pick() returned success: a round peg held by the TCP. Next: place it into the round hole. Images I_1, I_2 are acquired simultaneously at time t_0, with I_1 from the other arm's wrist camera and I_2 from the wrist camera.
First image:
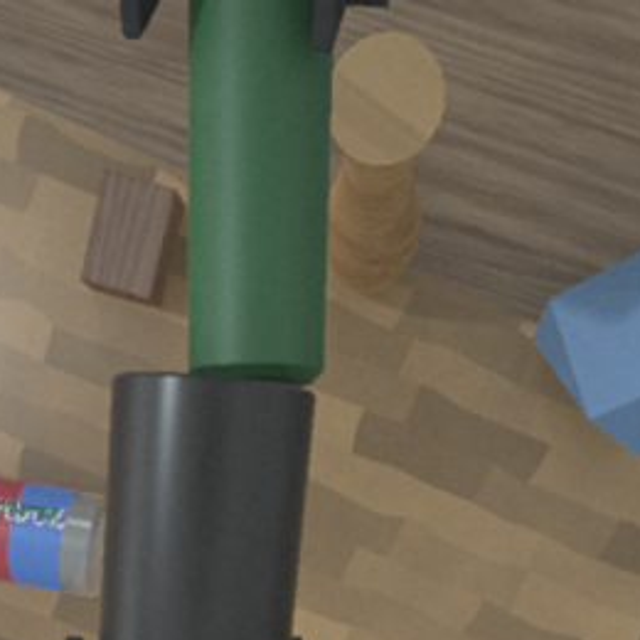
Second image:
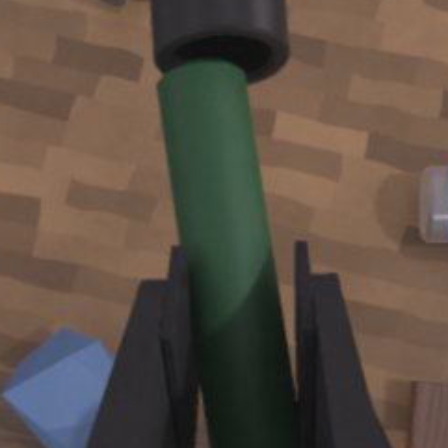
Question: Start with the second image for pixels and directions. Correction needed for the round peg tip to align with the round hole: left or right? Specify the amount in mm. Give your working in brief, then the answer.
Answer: Tip at (199, 75), round hole at (222, 61)
Gap along the axis ≈ 0.5 mm
Pushed straight in, it lands at (199, 72)
Its miss has a component of 23.7 px left
Scale that way ≈ 7.51 px/mm
Offset = 23.7 / 7.51 = 3.2 mm
So: Right, 3.2 mm

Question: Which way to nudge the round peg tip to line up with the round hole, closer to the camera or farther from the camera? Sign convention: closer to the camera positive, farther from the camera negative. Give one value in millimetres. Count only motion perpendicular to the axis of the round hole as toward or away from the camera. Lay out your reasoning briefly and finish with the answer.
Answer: The second image: tip at (199, 75), round hole at (222, 61)
The first image: tip at (256, 383), round hole at (214, 384)
Let g be the gap along the axis, d the offset away from the second image's camera, and s the offset to the right in the second image
s ≈ -3.2 mm
In the second image it looks 1.7 mm out along the axis: 0.9 g + 0.43 d + 0.01 s = 1.7
In the first image it looks 0.4 mm out along the axis: 1.0 g - 0.08 d - 0.02 s = 0.4
Solving: g = 0.6 mm, d = 2.8 mm
So: 2.8

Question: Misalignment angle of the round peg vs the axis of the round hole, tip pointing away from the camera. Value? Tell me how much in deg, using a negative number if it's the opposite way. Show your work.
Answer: Tip at (199, 75)
30 mm back along its center line: (233, 294)
If it were straight, that would be at (215, 296)
The difference has a component of 0.1 px farther from the camera
At about 1.1 px/mm, that's 0.1 / 1.1 = 0.1 mm
Its back end leans asin(0.1 / 30) = 0° that way
So: 0
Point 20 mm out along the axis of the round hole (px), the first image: (233, 129)
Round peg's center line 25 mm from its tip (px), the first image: (260, 68)
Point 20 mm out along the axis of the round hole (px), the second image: (233, 210)
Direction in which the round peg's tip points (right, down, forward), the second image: [-0.16, -0.98, 0.09]
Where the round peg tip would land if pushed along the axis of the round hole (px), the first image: (255, 389)

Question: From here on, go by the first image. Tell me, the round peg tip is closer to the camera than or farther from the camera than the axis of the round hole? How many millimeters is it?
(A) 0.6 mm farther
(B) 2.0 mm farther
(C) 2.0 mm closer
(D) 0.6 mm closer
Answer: B

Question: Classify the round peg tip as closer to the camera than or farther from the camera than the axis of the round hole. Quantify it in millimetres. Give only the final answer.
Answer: Farther, 2.0 mm
